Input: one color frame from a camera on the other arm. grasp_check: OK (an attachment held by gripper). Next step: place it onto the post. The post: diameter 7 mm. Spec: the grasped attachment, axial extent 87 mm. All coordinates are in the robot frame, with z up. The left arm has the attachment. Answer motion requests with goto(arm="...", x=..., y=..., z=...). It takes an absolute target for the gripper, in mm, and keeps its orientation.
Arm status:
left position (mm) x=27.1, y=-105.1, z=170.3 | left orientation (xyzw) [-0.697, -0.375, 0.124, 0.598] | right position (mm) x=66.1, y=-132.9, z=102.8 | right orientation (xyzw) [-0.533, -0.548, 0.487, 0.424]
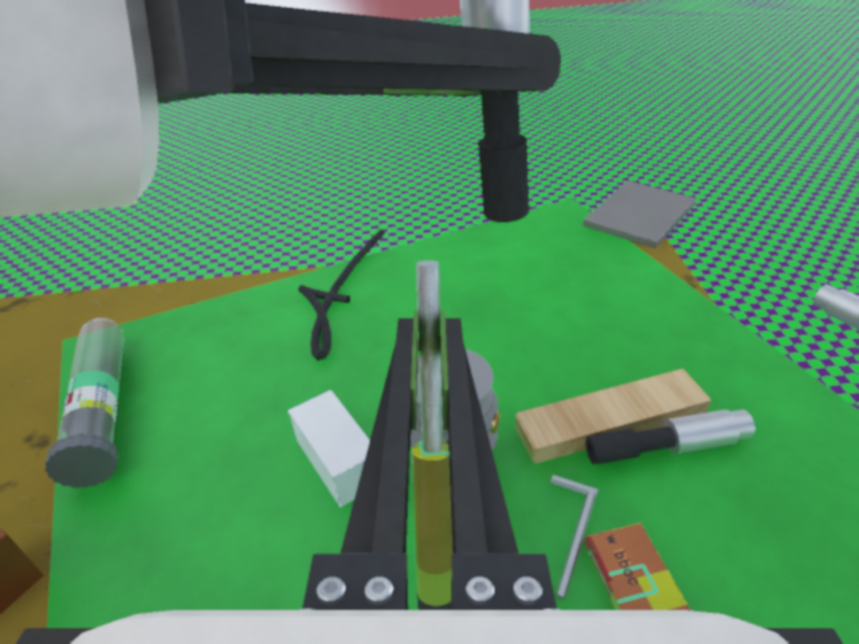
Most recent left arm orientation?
[-0.697, -0.375, 0.124, 0.598]
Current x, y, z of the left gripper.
x=27.1, y=-105.1, z=170.3
